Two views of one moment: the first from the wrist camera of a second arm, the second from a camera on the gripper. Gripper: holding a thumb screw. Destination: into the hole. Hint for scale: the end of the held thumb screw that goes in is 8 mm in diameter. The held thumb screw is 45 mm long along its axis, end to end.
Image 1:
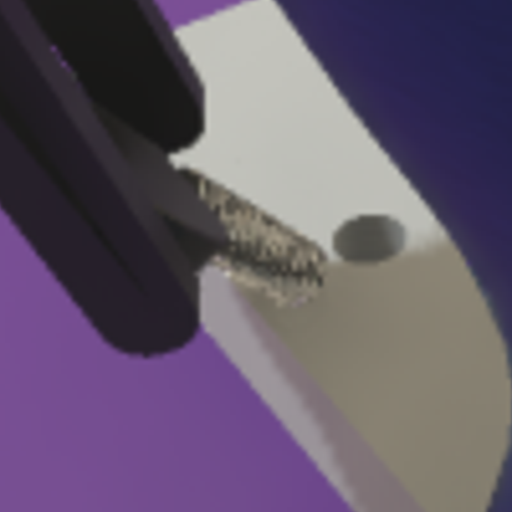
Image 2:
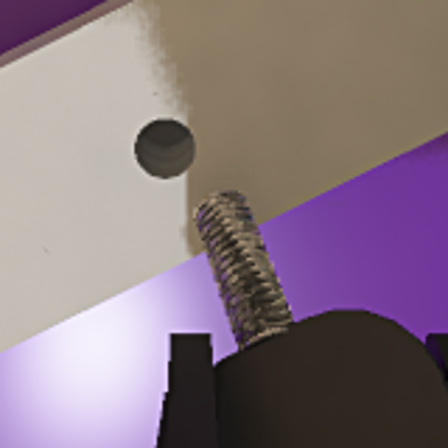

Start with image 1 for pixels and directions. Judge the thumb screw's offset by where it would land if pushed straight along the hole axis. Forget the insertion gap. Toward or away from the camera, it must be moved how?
Away from the camera

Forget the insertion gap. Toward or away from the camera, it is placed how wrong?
Too much toward the camera

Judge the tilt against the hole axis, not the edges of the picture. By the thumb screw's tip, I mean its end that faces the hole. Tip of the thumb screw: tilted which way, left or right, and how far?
31.6° to the right

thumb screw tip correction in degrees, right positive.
-31.6

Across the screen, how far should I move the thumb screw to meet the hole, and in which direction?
8.2 mm to the right

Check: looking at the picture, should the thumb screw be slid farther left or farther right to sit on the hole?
Farther right

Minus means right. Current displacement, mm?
8.2 mm

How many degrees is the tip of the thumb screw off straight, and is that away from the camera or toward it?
13.9°, away from the camera

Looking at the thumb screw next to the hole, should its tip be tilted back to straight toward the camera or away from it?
Its tip should be tilted back toward the camera.

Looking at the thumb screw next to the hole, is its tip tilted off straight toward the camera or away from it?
Its tip is tilted off away from the camera.
